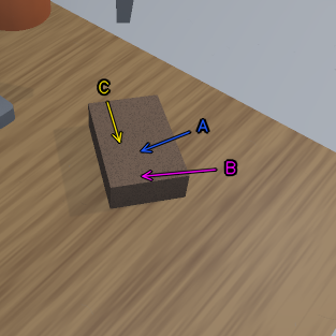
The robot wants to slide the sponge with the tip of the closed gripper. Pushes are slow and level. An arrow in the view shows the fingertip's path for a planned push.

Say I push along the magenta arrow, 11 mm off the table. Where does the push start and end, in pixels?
From [215, 169] to [142, 176]

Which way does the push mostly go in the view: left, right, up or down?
left

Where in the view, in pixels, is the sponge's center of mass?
[135, 148]

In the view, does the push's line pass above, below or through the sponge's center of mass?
Below it

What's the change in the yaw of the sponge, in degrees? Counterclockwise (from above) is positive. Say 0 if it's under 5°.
-30
